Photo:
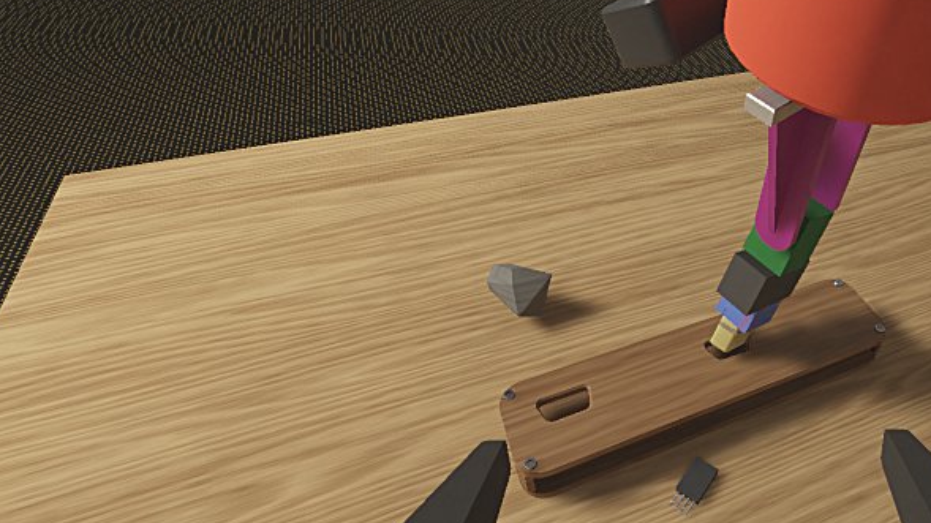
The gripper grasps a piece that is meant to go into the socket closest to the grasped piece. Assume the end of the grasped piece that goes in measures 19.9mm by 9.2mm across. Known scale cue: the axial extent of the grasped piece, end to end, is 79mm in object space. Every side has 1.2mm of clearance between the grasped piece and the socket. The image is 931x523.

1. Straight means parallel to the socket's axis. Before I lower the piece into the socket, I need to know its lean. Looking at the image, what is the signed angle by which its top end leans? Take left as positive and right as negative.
-16.6°
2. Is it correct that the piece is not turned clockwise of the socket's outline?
Yes
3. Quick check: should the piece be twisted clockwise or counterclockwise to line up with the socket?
clockwise
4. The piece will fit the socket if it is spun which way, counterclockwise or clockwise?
clockwise
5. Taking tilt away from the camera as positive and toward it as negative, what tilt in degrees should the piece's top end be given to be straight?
-14.0°
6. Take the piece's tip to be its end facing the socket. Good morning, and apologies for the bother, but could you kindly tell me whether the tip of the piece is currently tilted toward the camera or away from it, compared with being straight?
Toward
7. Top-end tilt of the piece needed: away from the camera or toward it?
The top end needs tilting 14.0° toward the camera.
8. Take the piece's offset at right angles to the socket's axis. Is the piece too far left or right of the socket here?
left
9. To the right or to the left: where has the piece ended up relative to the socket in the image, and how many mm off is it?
To the left, 1.2 mm
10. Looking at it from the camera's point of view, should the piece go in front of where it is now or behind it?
behind
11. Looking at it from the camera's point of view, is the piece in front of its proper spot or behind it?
front
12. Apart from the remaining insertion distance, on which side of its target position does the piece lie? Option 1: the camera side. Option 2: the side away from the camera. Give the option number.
1
